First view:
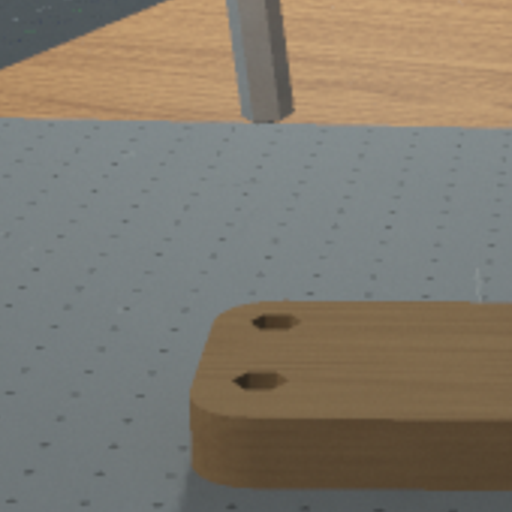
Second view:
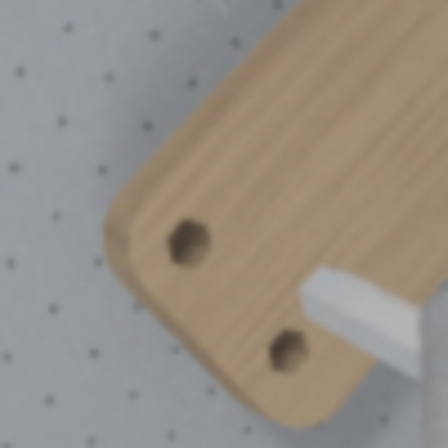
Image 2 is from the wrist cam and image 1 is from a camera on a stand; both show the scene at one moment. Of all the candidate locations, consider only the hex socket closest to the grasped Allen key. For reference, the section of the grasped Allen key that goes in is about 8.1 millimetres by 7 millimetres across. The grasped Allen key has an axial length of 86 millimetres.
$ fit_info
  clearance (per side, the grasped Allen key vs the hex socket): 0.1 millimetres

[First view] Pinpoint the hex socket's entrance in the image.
[275, 322]
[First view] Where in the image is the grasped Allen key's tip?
[268, 116]
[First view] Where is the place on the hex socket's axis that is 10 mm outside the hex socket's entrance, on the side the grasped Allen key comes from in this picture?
[274, 261]
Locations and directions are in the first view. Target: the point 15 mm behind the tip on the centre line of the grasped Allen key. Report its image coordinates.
[256, 22]
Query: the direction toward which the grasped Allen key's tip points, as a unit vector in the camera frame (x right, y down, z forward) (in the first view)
[0.08, 0.92, 0.38]
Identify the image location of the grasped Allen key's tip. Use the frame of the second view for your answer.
[323, 292]
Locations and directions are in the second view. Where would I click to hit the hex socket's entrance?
[189, 243]
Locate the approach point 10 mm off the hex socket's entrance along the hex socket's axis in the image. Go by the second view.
[220, 251]
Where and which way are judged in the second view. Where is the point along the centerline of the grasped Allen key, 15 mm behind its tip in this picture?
[387, 326]
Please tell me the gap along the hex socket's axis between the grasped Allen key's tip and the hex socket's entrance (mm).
34.3 mm
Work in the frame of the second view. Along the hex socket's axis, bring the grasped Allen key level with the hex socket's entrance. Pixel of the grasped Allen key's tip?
[204, 261]
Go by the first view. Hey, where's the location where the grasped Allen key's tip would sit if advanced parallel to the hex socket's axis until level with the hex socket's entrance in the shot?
[272, 330]
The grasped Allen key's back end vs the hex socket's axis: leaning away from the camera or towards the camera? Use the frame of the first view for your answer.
towards
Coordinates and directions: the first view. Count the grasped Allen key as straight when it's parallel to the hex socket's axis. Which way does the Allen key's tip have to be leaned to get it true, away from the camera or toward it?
Toward
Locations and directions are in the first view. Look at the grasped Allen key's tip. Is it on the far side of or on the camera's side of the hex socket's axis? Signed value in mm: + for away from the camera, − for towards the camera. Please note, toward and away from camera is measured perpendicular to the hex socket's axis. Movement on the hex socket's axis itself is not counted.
-3.9
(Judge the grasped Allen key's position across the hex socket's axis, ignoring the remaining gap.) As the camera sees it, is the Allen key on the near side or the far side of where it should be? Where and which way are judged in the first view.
the near side
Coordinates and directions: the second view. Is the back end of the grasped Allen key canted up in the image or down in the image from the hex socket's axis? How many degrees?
down, 8°
